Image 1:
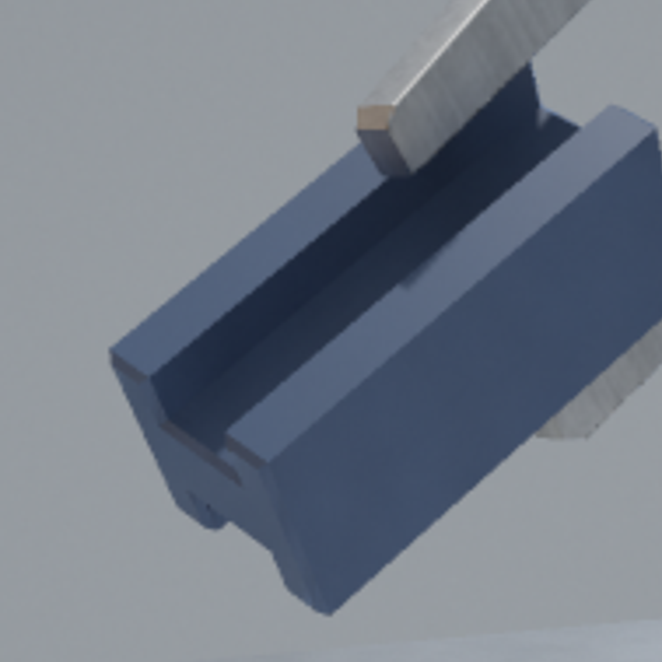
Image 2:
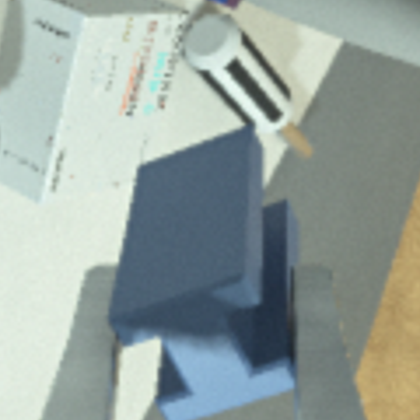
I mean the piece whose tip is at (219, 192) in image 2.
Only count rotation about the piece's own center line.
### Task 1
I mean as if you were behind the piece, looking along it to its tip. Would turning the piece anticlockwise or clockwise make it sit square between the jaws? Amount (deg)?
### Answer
clockwise, 23 deg
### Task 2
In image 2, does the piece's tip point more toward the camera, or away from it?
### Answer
away
